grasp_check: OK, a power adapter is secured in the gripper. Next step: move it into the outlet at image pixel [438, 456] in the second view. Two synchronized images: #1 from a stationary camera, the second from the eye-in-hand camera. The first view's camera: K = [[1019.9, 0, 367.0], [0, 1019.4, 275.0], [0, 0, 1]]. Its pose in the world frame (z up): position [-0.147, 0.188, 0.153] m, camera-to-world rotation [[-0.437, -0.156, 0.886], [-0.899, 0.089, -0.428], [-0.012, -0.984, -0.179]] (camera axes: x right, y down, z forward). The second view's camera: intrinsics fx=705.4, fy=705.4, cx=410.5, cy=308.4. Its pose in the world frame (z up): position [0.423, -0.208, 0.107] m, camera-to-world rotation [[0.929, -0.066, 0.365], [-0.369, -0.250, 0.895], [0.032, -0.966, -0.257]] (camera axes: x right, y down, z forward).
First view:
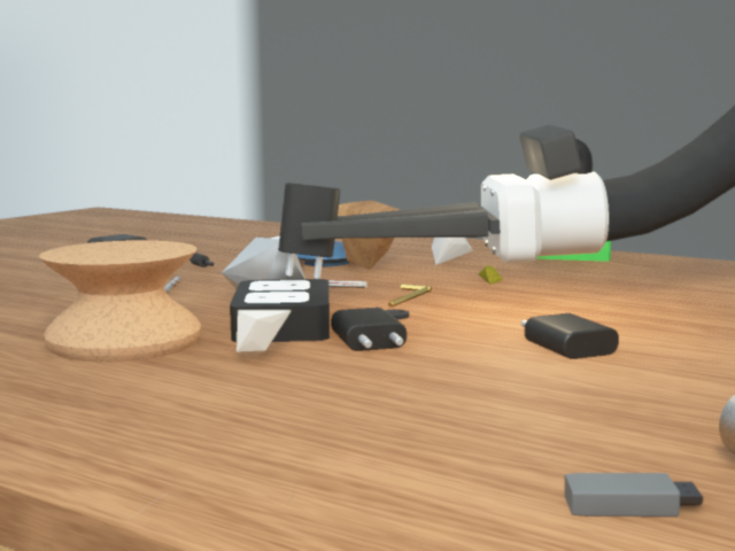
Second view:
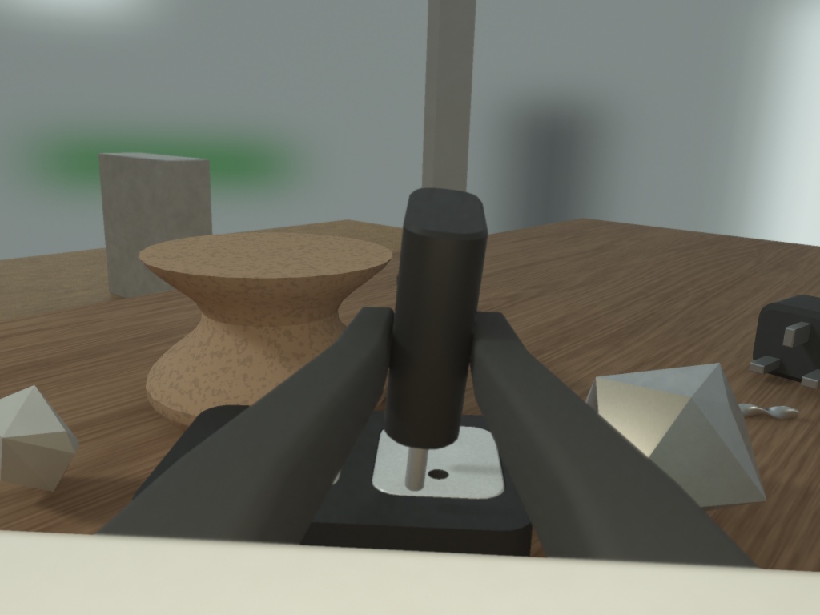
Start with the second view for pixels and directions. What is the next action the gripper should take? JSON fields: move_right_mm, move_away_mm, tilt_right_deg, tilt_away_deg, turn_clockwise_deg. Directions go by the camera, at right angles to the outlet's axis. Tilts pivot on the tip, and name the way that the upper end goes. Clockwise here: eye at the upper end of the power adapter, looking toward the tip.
{"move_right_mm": 5.5, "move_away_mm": 16.1, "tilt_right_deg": -4, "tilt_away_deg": 7, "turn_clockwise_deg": 0}

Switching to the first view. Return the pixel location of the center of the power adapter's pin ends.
[303, 277]

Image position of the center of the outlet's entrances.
[279, 285]

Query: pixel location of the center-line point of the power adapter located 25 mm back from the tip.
[307, 240]

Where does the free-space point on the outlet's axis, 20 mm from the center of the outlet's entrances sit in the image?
[278, 256]

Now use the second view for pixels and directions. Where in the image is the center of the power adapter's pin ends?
[415, 462]

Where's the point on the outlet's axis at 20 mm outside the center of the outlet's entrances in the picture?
[441, 385]

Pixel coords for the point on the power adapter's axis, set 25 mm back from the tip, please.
[427, 369]

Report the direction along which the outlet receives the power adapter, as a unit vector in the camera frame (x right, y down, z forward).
[-0.03, 0.97, 0.26]

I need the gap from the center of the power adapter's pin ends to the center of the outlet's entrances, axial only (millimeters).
6.4

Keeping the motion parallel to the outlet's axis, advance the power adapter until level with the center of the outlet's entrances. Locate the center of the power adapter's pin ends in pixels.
[414, 486]

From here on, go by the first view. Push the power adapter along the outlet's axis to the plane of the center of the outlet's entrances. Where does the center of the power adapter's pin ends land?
[303, 286]
